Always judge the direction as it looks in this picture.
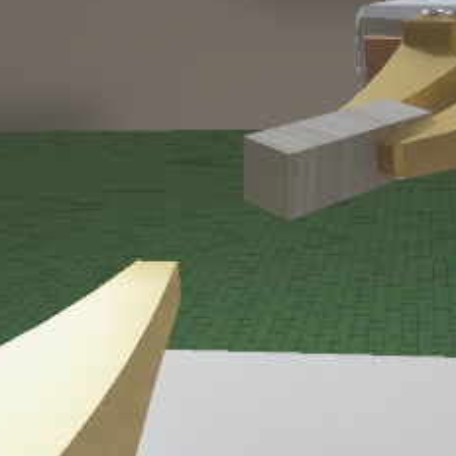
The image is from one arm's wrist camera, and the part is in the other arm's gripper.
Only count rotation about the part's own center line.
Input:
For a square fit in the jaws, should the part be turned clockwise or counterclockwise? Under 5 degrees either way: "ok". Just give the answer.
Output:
Counterclockwise
